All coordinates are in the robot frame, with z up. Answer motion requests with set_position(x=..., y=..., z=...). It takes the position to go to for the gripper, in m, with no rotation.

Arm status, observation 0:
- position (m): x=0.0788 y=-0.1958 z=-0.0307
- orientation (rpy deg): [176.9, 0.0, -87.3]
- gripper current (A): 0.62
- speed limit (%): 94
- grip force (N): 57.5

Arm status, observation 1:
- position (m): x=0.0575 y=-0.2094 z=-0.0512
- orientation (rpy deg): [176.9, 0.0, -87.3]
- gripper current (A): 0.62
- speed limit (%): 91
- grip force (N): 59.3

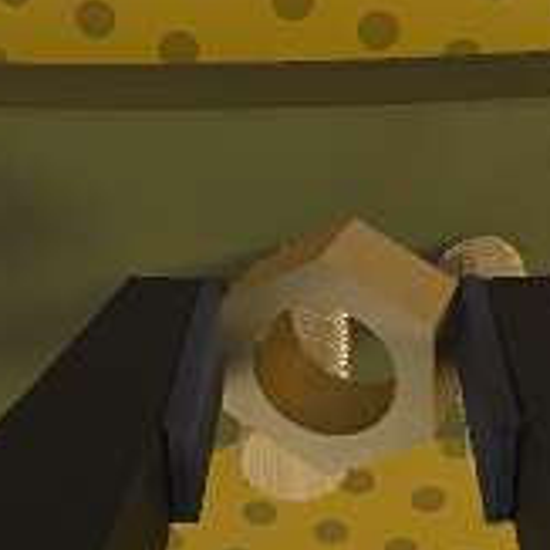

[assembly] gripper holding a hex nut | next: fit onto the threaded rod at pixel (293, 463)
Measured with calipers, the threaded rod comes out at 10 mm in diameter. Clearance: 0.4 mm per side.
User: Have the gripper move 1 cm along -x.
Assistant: set_position(x=0.0475, y=-0.2094, z=-0.0512)
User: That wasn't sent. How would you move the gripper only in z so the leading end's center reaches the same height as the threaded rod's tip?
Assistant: set_position(x=0.0575, y=-0.2094, z=-0.0540)
